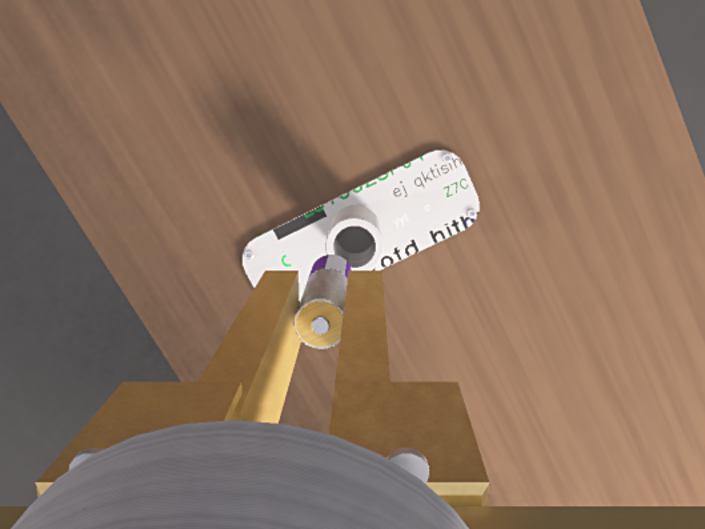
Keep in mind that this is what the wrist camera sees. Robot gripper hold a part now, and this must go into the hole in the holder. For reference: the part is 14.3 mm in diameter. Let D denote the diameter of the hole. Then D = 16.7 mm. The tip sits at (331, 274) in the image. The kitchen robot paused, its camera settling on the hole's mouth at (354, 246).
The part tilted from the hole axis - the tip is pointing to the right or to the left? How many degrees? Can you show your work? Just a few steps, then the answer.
Tip at (331, 274)
50 mm back along its center line: (320, 324)
If it were straight, that would be at (322, 318)
The difference has a component of 2.0 px to the left
At about 3.75 px/mm, that's 2.0 / 3.75 = 0.5 mm
Its tail end leans asin(0.5 / 50) = 1° that way, so its tip points to the right
=> right, 1°

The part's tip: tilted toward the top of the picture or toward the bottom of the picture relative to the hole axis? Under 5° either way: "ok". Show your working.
Tip at (331, 274)
50 mm back along its center line: (320, 324)
If it were straight, that would be at (322, 318)
The difference has a component of 6.4 px toward the bottom of the picture
At about 3.57 px/mm, that's 6.4 / 3.57 = 1.8 mm
Its tail end leans asin(1.8 / 50) = 2° that way, so its tip points toward the top of the picture
=> ok

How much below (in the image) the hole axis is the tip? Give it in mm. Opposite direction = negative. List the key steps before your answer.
Tip at (331, 274), hole at (354, 246)
Gap along the axis ≈ 28.8 mm
Pushed straight in, it lands at (335, 256)
Its miss has a component of 9.9 px toward the bottom of the picture
Scale that way ≈ 2.53 px/mm
Offset = 9.9 / 2.53 = 3.9 mm
=> 3.9

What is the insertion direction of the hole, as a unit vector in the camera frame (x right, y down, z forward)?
[-0.01, -0.26, 0.97]

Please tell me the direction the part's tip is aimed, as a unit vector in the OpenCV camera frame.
[0.00, -0.30, 0.96]

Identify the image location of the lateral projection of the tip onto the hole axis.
(353, 263)
